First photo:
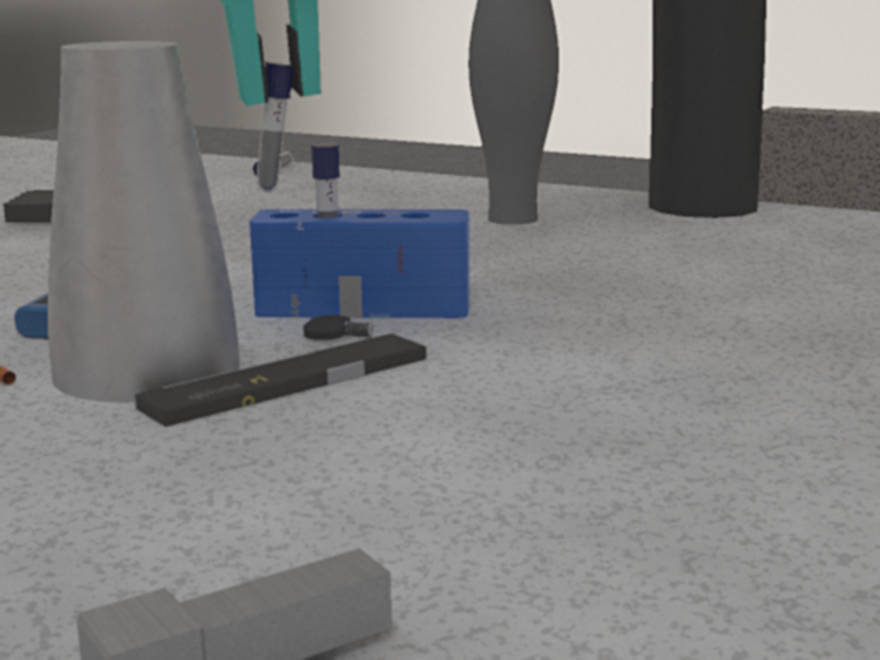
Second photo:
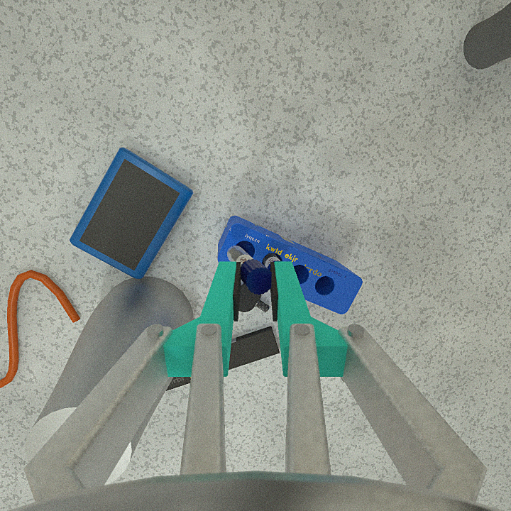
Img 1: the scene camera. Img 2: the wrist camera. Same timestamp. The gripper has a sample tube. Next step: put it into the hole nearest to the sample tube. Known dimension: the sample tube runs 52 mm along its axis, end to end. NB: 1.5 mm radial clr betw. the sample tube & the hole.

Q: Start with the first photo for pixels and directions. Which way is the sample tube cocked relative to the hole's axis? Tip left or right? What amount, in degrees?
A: 9° left
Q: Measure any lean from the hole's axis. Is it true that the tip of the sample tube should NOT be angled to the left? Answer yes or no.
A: yes
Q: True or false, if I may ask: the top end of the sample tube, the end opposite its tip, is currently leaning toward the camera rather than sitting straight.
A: False
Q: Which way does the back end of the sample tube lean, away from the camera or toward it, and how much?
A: Away from the camera, 2 degrees.
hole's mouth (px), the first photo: [284, 215]
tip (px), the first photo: [266, 192]
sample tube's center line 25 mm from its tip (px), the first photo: [272, 130]
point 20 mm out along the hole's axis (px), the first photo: [281, 166]
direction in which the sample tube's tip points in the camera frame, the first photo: [-0.14, 0.96, 0.24]
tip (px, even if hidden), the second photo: [233, 252]
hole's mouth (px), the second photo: [244, 251]
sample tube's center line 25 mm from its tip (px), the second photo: [244, 263]
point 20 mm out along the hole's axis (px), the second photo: [247, 259]
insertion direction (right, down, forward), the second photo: [-0.11, -0.23, 0.97]
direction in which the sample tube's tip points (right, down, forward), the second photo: [-0.26, -0.23, 0.94]
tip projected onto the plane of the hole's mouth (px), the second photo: [233, 248]
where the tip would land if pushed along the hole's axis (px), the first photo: [267, 215]
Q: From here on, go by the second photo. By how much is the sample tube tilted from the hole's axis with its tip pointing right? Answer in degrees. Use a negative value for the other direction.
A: -9
